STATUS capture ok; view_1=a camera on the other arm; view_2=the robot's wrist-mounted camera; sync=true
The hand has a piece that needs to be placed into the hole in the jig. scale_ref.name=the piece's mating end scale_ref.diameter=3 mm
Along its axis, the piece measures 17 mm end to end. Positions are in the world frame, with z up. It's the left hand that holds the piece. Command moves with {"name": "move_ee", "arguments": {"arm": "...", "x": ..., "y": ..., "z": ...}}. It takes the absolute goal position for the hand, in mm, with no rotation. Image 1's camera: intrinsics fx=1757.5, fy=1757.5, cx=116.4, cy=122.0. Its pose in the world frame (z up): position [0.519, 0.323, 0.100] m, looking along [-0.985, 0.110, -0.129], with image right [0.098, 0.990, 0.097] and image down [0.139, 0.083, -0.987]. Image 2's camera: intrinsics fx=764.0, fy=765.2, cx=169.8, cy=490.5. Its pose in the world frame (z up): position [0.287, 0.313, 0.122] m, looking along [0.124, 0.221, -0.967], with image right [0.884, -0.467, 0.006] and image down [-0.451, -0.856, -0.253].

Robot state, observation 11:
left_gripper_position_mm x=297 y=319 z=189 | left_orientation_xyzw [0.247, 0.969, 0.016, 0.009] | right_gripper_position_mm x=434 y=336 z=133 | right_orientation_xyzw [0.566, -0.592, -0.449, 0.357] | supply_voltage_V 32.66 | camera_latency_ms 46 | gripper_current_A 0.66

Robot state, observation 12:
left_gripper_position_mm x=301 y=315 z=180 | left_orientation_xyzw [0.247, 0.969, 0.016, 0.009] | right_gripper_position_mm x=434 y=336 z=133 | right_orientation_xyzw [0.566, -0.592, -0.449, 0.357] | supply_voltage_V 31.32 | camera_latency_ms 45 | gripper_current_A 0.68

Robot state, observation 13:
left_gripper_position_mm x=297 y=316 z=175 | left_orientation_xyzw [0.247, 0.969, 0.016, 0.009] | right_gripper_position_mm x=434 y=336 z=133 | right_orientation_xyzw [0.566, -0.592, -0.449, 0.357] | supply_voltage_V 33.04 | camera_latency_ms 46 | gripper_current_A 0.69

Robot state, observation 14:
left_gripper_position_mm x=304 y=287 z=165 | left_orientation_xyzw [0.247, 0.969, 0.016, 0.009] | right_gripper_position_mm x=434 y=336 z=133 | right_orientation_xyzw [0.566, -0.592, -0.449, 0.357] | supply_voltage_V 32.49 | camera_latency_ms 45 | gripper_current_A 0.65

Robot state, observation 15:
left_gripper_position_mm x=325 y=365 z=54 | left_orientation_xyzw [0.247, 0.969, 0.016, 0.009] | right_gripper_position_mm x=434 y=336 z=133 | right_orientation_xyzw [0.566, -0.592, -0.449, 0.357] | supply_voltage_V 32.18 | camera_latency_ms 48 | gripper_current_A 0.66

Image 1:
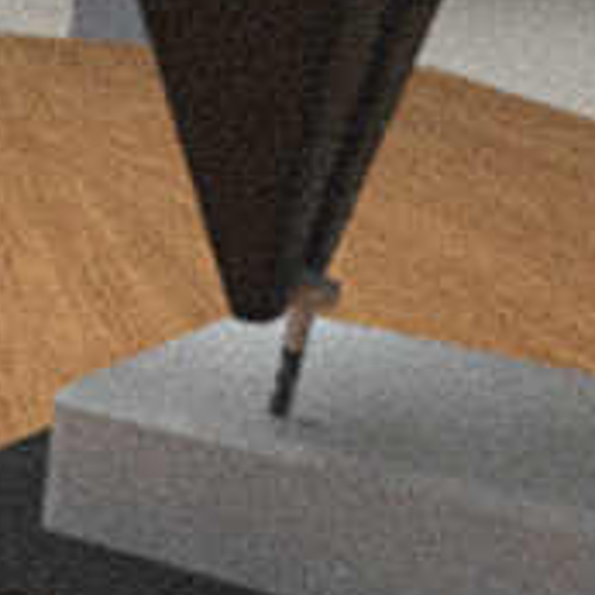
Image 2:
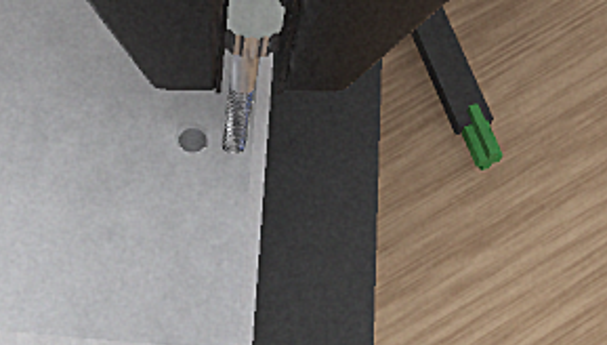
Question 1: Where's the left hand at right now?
x=325 y=365 z=54
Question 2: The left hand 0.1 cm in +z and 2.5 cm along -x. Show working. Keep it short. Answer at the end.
Now at x=325 y=365 z=54
Move by x=-25 y=0 z=1
x: 325 - 25 = 300
y: 365 + 0 = 365
z: 54 + 1 = 55
Answer: {"name": "move_ee", "arguments": {"arm": "left", "x": 300, "y": 365, "z": 55}}
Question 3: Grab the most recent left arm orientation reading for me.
[0.247, 0.969, 0.016, 0.009]
